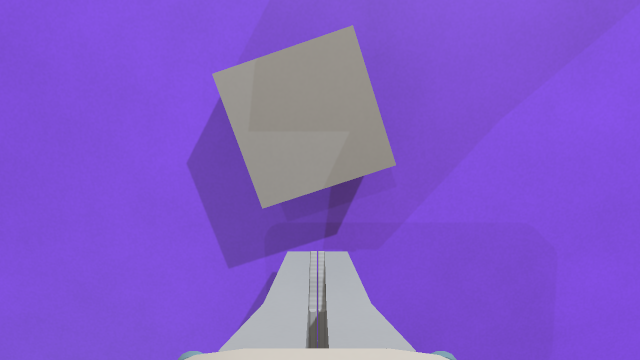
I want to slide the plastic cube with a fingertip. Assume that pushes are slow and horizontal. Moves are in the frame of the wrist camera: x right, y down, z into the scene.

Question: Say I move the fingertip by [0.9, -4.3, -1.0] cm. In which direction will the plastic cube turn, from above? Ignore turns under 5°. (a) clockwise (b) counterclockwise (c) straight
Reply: b
